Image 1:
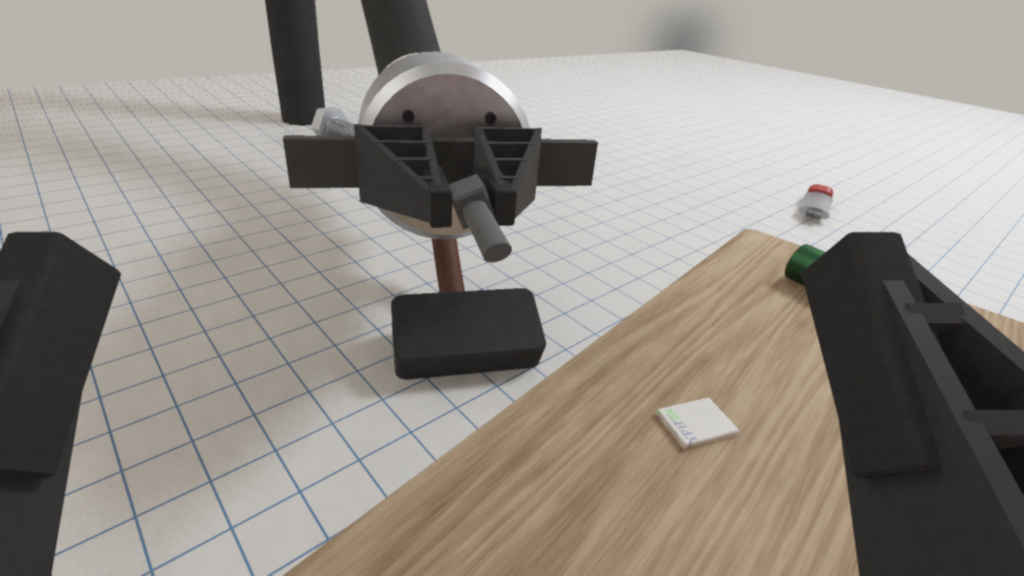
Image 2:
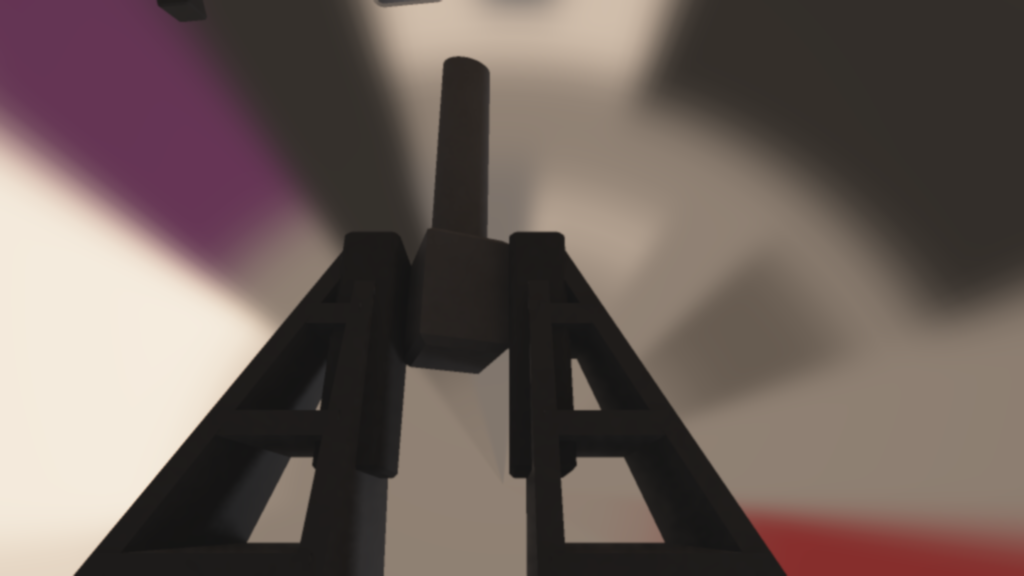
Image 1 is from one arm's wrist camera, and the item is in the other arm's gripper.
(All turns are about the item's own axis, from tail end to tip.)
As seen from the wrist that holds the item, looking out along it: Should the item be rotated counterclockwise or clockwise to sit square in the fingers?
counterclockwise
